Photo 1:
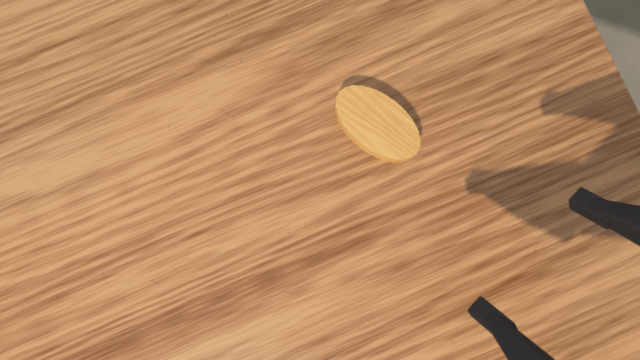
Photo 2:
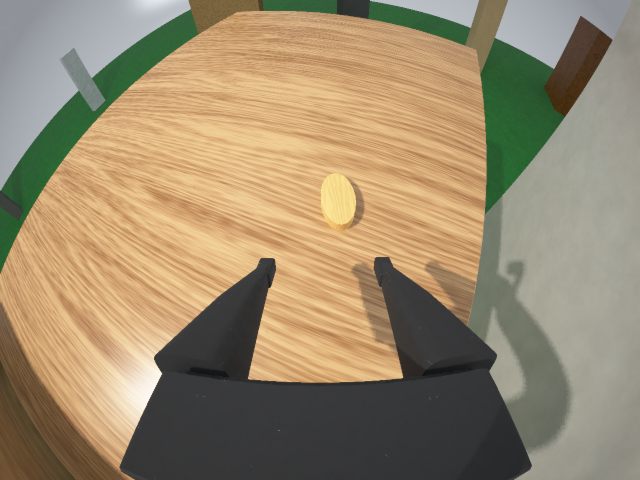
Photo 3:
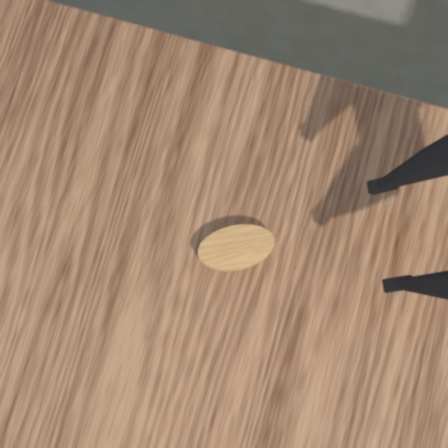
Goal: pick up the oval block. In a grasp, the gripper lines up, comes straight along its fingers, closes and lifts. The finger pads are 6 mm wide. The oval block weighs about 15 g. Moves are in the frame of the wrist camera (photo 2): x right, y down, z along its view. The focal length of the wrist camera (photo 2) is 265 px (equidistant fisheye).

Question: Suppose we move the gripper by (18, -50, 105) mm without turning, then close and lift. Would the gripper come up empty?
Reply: No

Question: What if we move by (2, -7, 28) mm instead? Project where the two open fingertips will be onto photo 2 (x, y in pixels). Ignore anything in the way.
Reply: (285, 251) and (369, 250)

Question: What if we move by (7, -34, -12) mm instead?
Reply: (284, 207) and (389, 207)

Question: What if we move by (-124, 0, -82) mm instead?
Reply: (34, 268) and (96, 275)

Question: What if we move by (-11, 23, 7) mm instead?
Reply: (262, 297) and (355, 297)

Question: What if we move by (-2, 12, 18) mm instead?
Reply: (278, 278) and (366, 278)

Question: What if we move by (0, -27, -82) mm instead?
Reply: (234, 201) and (424, 200)

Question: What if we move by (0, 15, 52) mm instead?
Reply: (286, 276) and (360, 276)

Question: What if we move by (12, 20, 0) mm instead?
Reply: (295, 296) and (391, 294)
